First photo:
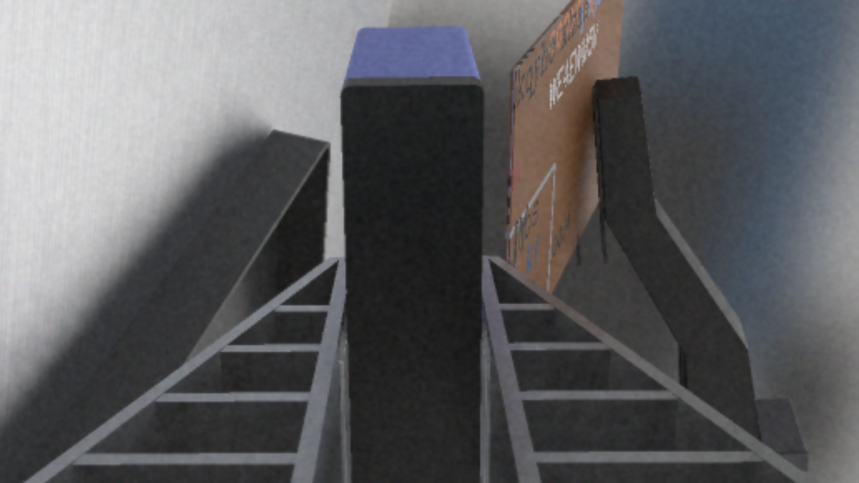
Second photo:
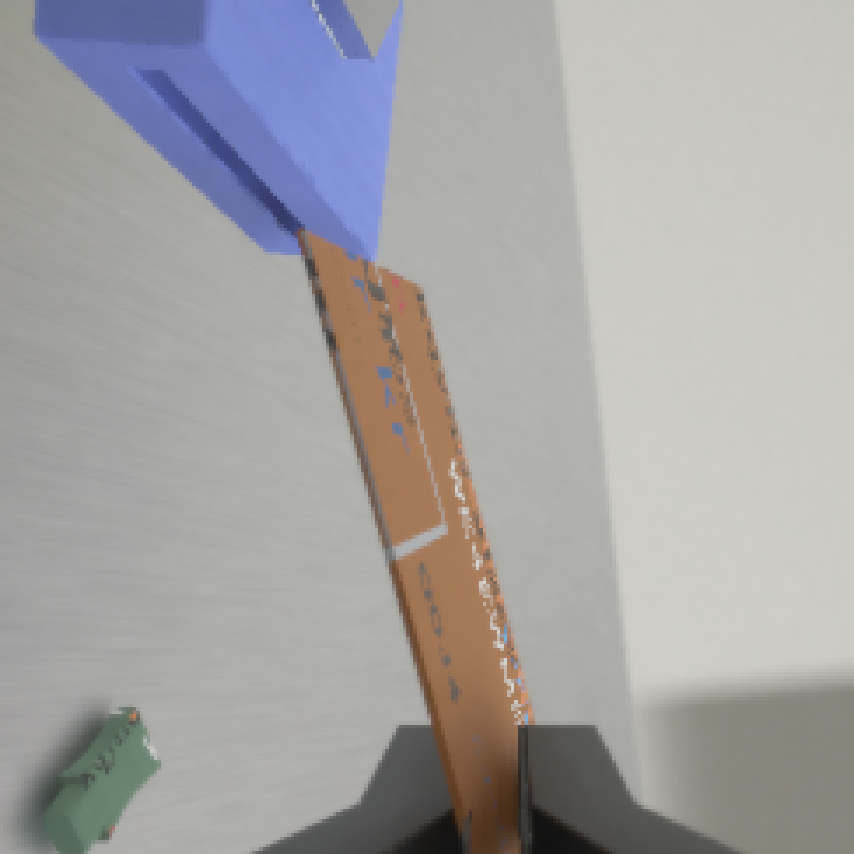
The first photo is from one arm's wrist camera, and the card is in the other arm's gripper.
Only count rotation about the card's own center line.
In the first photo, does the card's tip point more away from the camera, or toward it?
Toward
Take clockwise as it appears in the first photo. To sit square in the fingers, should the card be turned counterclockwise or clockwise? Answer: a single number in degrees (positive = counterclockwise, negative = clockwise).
+8
